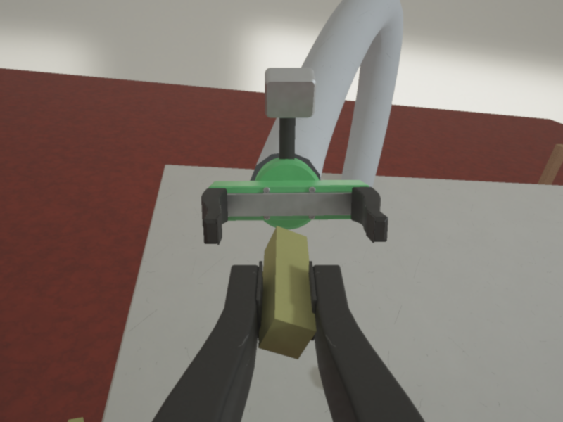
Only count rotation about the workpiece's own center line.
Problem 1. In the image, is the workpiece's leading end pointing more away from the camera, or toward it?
Away
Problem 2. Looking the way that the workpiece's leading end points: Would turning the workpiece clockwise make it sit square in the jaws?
No
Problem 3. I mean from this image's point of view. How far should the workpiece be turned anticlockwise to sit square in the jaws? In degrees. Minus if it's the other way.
23
